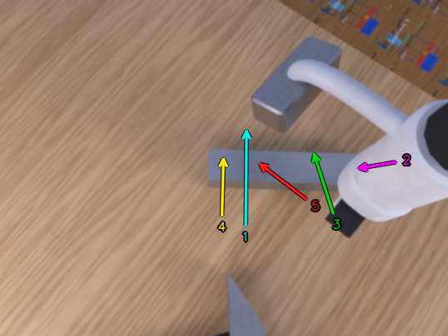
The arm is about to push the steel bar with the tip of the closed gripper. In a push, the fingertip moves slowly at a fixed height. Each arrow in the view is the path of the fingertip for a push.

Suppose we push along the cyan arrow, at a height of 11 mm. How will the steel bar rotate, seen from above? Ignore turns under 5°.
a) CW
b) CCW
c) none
a
